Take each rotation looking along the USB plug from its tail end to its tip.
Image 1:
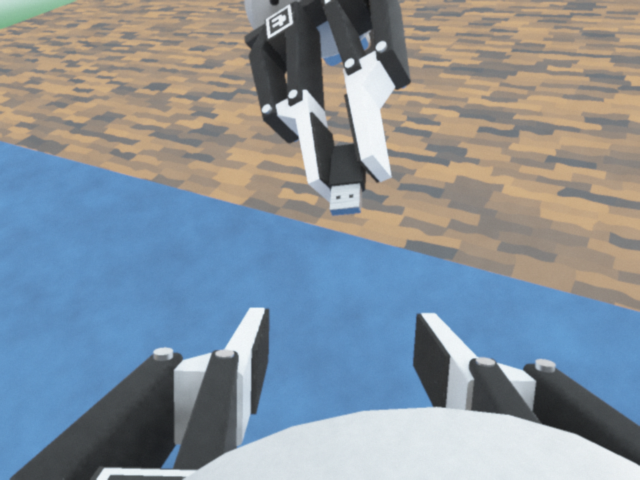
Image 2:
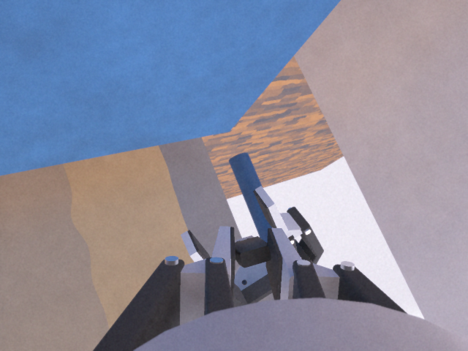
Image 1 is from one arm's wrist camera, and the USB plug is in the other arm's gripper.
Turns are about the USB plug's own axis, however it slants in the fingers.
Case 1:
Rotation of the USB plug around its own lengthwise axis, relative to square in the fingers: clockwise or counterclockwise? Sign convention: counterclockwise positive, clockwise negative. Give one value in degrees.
16
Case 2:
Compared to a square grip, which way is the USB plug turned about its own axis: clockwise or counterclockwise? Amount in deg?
Counterclockwise, 16°
